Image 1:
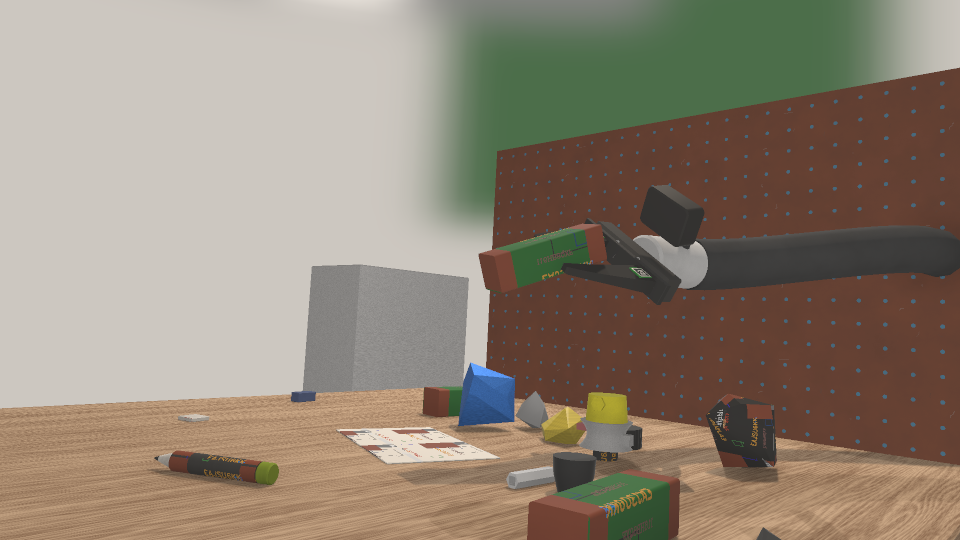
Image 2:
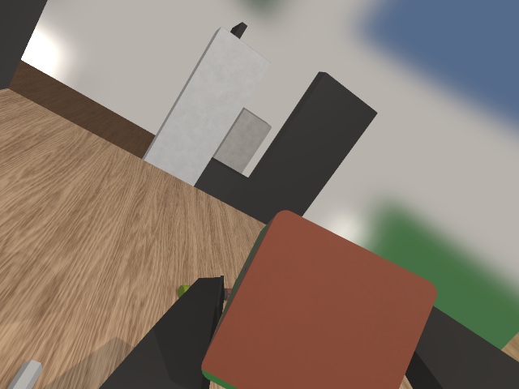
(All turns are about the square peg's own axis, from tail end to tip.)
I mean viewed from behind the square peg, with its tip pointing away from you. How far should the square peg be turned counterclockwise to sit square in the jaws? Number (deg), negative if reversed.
29
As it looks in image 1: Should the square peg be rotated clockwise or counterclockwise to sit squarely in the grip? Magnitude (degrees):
29° clockwise
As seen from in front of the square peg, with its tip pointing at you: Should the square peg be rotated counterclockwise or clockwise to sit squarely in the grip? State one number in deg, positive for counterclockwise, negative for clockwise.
-29
